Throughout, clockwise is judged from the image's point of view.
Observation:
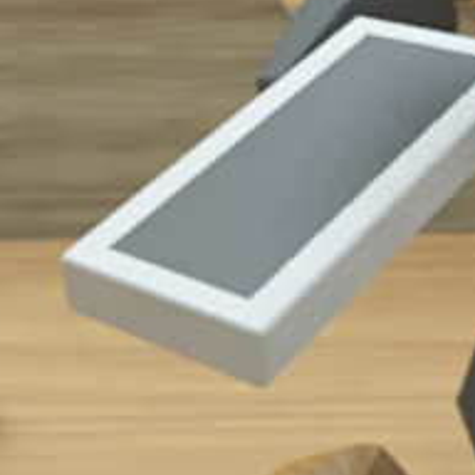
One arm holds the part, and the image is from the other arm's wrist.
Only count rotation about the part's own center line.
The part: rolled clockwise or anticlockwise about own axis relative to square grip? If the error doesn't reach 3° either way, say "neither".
clockwise
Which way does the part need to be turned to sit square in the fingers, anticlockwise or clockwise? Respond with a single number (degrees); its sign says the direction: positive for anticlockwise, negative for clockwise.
11
